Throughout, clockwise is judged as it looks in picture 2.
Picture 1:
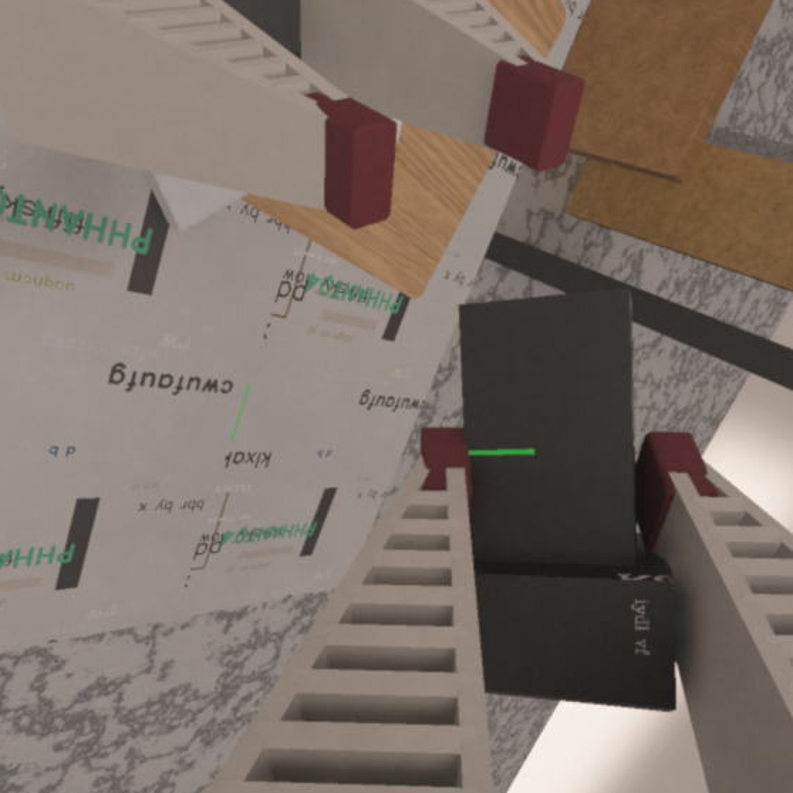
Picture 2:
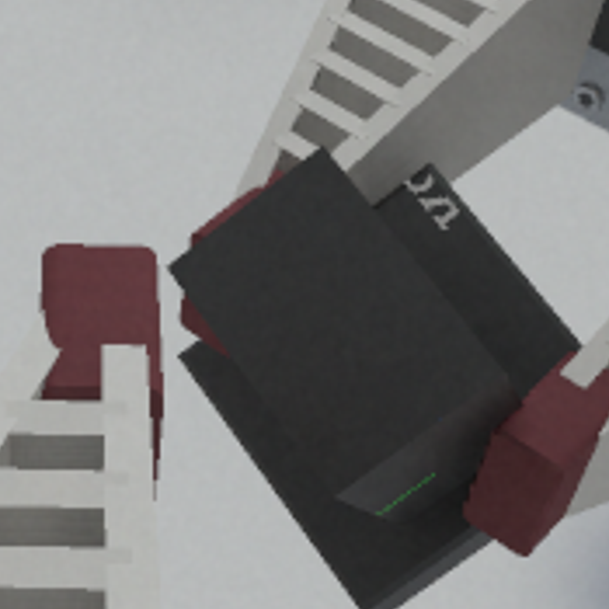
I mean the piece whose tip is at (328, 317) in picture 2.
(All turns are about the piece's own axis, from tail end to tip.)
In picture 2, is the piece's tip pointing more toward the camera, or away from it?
toward
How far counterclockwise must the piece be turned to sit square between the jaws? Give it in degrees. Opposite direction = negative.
19
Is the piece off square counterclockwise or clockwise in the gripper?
clockwise
